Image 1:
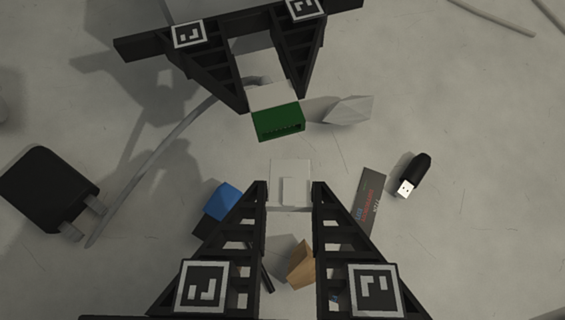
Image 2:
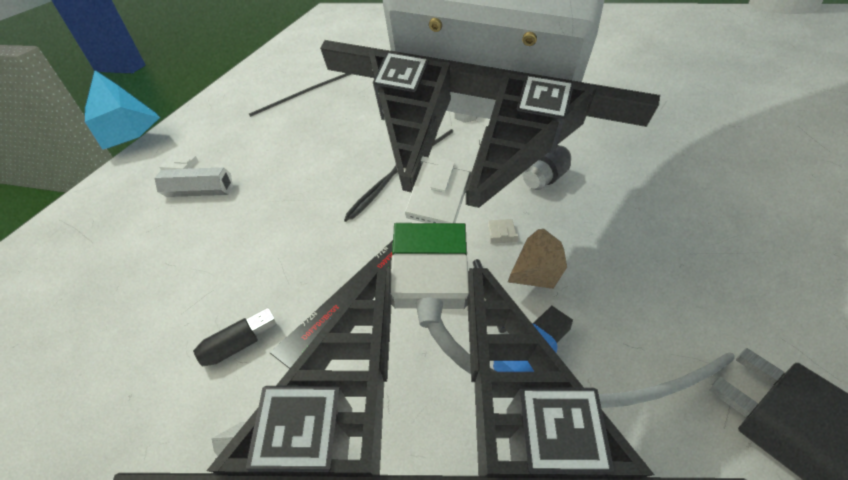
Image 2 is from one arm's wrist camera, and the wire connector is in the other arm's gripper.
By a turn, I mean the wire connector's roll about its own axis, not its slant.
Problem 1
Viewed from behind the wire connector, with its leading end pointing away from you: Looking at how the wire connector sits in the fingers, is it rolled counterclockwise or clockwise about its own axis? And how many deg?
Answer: 0°
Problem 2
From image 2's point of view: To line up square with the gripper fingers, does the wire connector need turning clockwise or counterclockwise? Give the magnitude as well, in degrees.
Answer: 0°
